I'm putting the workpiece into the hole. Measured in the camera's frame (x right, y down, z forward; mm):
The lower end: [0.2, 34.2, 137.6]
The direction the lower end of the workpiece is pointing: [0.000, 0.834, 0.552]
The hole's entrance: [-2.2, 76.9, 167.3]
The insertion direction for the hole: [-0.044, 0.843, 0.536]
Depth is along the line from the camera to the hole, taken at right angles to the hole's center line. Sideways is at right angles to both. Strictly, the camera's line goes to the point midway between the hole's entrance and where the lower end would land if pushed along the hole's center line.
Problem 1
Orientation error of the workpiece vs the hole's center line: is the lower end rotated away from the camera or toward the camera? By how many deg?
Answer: 1° away
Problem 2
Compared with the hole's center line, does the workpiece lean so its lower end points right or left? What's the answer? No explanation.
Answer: Right
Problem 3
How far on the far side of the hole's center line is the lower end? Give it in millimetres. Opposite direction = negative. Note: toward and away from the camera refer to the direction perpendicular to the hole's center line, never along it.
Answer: -2.2
